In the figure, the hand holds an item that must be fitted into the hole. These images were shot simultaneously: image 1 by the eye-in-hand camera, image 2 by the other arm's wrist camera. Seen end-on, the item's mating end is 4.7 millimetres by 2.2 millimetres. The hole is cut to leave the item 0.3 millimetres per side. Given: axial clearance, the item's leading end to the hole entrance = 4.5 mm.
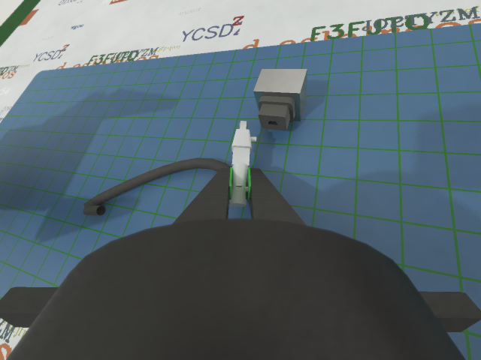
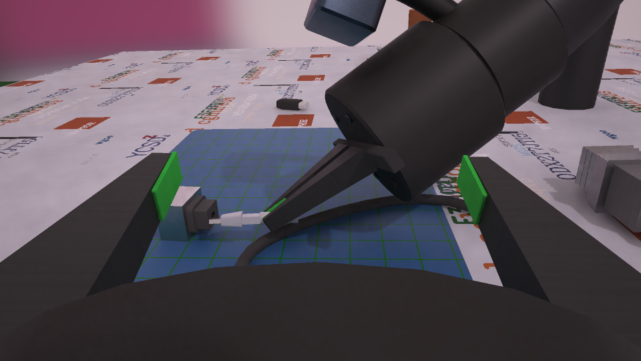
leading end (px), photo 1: (243, 122)
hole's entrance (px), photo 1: (272, 123)
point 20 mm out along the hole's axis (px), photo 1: (262, 154)
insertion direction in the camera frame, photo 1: [0.31, -0.90, 0.29]
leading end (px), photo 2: (209, 220)
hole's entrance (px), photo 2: (213, 214)
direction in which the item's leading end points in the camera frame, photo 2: [-0.99, 0.04, -0.09]
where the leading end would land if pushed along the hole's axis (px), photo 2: (201, 220)
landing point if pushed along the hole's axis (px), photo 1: (246, 115)

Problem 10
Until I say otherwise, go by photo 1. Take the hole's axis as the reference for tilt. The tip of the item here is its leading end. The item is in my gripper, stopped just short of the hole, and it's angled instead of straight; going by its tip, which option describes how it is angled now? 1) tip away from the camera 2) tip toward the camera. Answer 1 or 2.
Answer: 1

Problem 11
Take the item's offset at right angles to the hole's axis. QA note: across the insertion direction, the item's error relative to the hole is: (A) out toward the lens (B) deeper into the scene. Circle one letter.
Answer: B

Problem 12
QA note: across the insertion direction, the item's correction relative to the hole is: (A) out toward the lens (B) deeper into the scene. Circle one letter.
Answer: A

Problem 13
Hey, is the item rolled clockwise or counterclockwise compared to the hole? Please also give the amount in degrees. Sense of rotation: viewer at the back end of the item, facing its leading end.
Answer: Hard to tell from this view: somewhere between 28° clockwise and 0°. A closer look or another angle would help.

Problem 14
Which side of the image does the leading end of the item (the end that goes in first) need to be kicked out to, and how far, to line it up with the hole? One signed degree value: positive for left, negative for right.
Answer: -14°

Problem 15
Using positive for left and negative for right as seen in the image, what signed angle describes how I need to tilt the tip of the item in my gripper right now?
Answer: -14°

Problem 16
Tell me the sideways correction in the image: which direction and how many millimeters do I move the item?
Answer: Right, 15 mm

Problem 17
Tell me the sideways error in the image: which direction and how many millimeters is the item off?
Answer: Left, 15 mm

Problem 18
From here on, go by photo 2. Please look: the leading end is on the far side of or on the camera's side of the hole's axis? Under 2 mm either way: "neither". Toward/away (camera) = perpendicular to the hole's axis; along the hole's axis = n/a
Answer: camera's side

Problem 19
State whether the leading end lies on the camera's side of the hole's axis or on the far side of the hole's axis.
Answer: camera's side

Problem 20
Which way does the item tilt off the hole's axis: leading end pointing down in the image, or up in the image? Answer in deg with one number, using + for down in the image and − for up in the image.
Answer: 6

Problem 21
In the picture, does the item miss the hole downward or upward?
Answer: It misses downward in the picture.

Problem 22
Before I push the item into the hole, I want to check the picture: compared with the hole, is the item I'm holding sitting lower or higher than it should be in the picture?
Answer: lower
